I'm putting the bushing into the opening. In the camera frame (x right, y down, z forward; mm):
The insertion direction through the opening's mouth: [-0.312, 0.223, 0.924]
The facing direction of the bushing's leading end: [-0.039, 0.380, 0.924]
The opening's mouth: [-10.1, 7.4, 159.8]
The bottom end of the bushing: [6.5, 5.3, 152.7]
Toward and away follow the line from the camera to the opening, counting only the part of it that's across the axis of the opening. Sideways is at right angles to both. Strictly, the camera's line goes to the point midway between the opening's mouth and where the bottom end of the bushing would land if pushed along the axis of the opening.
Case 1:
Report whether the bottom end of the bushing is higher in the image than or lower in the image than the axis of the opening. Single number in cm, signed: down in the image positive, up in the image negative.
0.71

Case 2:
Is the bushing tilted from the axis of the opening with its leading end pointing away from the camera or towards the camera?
away

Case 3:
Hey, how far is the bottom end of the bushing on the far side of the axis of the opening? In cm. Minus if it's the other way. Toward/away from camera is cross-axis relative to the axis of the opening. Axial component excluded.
1.15

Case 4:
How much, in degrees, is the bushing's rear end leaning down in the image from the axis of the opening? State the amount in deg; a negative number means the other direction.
-16.0
